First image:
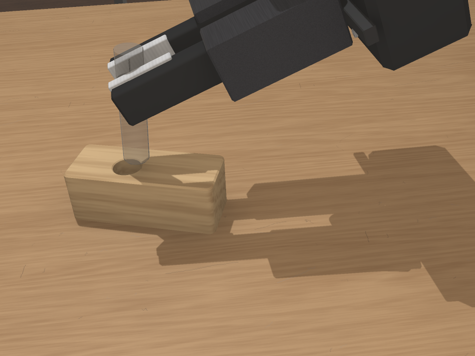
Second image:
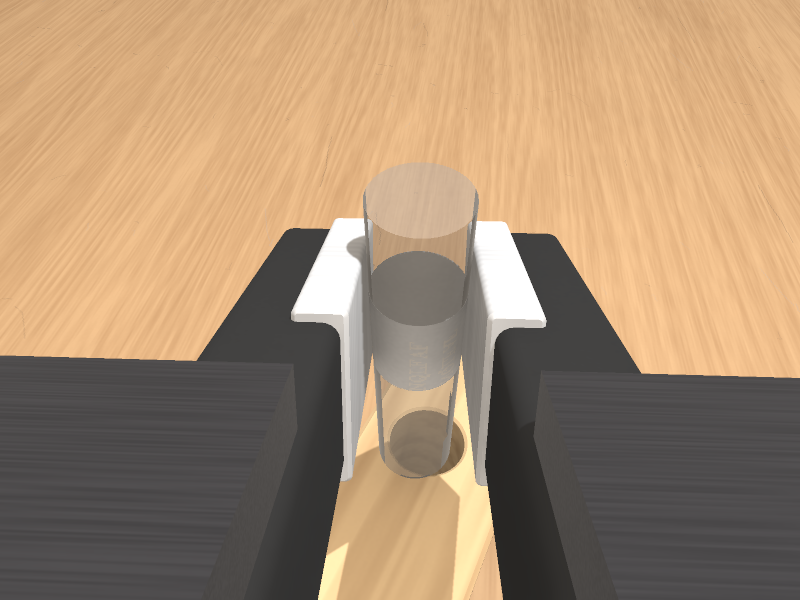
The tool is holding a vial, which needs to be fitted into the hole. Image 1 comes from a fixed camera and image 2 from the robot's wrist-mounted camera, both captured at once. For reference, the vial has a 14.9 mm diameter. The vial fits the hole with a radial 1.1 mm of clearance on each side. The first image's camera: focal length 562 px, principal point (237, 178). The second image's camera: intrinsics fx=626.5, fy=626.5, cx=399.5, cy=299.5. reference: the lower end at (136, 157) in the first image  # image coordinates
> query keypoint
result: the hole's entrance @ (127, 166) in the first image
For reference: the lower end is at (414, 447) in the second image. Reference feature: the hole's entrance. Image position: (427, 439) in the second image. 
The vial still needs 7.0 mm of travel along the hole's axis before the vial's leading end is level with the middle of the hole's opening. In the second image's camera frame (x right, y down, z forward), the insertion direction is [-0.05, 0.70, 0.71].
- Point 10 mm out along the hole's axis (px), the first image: (124, 152)
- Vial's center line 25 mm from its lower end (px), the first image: (133, 121)
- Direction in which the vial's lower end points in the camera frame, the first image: [-0.05, 0.78, 0.62]
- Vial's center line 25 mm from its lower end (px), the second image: (416, 382)
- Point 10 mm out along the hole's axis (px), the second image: (431, 414)
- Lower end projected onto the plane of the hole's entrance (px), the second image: (412, 464)
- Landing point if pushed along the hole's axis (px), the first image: (138, 167)

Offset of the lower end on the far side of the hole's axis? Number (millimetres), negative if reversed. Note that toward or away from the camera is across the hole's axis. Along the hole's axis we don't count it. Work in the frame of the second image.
-6.7

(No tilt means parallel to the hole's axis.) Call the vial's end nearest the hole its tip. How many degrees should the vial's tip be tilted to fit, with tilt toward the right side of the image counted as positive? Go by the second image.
-3°

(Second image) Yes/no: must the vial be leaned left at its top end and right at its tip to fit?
no

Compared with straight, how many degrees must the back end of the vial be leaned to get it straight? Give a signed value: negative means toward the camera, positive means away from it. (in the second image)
+5°

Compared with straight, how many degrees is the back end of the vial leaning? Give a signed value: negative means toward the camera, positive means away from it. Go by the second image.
-5°

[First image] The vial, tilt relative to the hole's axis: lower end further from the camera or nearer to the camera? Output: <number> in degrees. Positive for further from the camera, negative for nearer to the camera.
3

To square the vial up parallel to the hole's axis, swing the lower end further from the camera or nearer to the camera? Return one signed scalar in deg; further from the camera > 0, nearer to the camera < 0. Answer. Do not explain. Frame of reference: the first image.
-3

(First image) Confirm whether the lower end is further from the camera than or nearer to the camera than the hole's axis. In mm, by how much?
3.6 mm nearer

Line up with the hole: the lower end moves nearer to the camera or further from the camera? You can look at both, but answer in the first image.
Further
